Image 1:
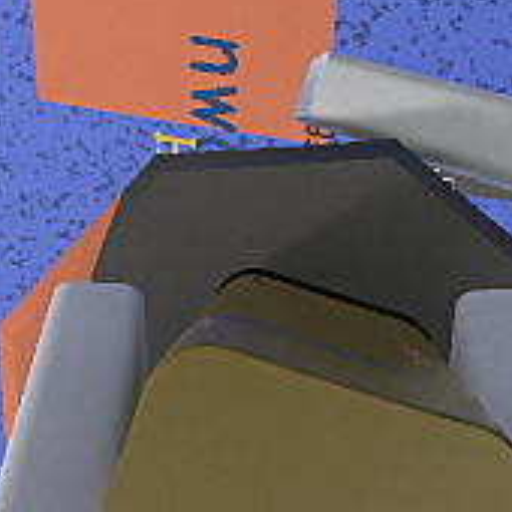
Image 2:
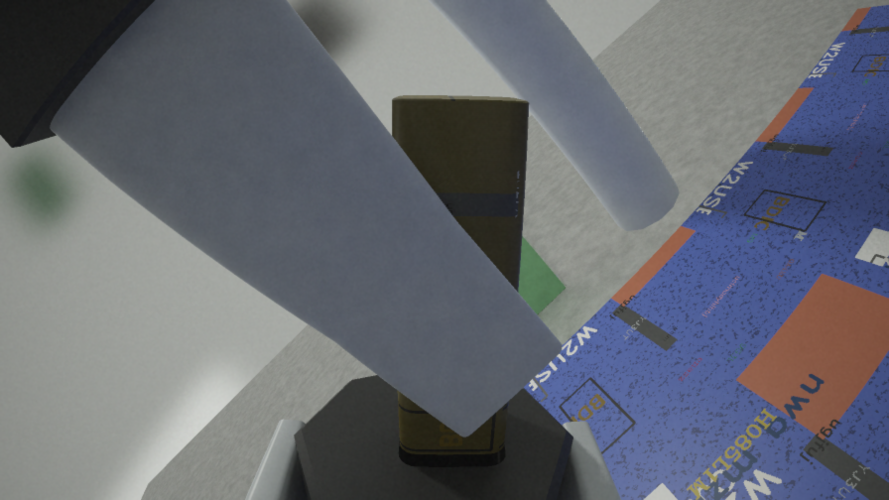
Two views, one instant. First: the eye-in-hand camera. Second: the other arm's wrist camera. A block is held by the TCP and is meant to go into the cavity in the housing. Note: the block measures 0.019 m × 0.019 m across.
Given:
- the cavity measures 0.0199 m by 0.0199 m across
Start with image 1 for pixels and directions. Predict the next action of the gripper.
It's lined up and straight, so push it straight in.
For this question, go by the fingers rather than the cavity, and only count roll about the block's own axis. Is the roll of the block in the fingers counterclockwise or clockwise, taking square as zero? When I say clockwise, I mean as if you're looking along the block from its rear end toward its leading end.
Clockwise
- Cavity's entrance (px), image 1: (300, 397)
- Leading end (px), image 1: (299, 401)
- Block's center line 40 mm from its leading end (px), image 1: (296, 491)
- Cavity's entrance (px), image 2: (451, 432)
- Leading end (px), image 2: (451, 422)
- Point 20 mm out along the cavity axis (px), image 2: (453, 344)
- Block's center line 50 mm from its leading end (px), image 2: (457, 158)
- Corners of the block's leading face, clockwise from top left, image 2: (404, 393), (495, 393), (506, 454), (398, 454)
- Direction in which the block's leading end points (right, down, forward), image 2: [-0.01, 0.94, 0.33]
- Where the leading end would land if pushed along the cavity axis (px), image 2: (451, 431)
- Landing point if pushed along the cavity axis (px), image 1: (299, 397)
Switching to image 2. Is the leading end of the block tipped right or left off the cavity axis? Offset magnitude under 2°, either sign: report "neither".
neither
